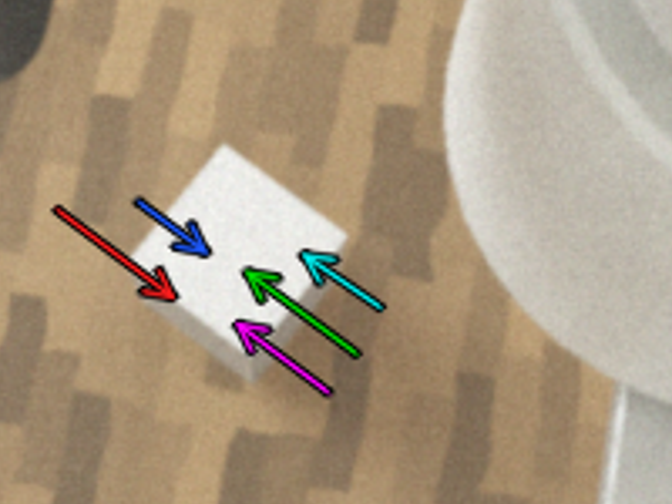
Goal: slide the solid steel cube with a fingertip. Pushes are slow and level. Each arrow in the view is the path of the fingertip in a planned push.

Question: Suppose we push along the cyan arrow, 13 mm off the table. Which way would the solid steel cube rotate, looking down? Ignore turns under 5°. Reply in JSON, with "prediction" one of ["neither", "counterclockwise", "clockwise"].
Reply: {"prediction": "counterclockwise"}
